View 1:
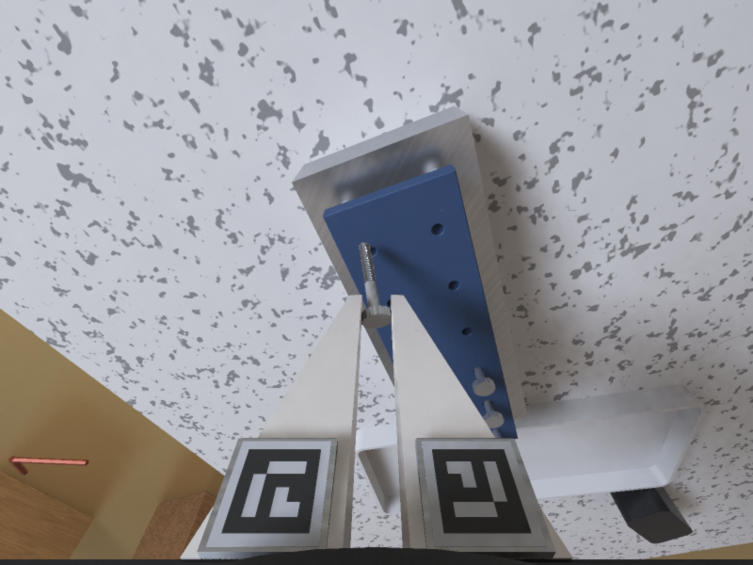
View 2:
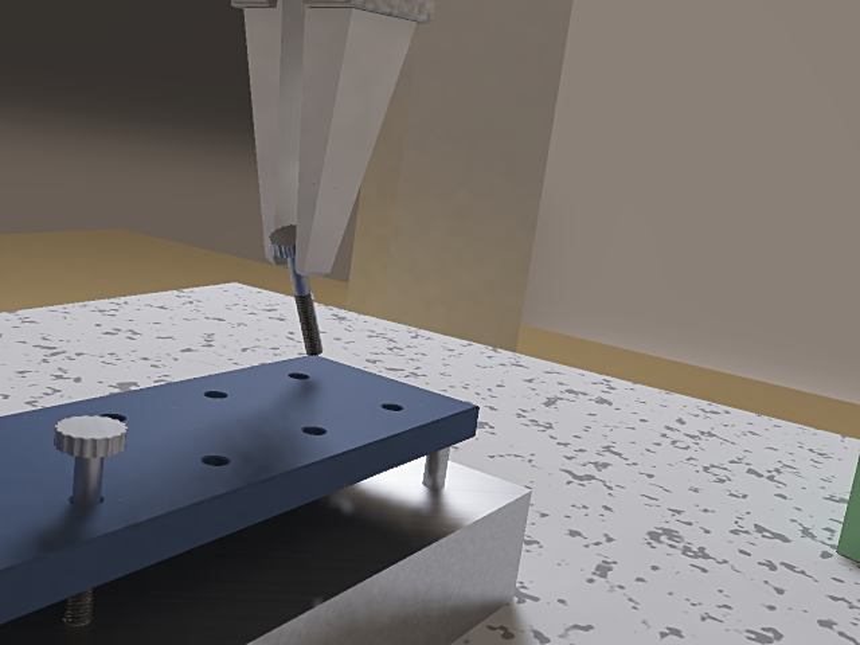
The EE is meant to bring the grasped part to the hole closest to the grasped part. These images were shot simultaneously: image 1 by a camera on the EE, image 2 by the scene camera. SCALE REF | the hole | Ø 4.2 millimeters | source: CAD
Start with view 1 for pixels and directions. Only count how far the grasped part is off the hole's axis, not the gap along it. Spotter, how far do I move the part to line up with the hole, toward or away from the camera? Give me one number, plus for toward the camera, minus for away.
-4.6 mm
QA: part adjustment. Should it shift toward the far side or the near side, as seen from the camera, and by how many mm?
Far side, 4.6 mm
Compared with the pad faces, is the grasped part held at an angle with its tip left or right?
left
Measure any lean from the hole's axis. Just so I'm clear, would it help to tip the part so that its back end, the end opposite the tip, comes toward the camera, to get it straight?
Yes
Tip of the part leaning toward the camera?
Yes
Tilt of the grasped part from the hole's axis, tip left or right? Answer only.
left
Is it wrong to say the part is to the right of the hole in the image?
Yes
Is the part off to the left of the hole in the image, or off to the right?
It's off to the left.
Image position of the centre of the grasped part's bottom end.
(364, 245)
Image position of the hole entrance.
(370, 251)
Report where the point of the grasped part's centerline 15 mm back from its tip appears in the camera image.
(370, 281)
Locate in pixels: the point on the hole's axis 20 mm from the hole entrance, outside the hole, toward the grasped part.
(370, 281)
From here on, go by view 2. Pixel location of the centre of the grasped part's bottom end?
(314, 351)
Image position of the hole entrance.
(298, 376)
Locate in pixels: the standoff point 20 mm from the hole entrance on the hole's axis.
(309, 287)
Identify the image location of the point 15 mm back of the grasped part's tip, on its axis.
(303, 294)
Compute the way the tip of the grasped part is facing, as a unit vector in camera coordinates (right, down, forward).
[0.10, 0.83, 0.55]
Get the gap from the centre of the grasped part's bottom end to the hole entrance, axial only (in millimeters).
4.8 mm
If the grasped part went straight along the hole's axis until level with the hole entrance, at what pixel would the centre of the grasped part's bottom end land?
(312, 372)
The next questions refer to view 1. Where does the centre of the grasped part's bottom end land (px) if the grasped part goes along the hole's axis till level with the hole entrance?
(364, 239)
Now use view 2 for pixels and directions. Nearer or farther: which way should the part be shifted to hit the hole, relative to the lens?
Nearer
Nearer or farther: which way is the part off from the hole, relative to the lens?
Farther
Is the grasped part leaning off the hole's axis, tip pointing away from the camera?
yes
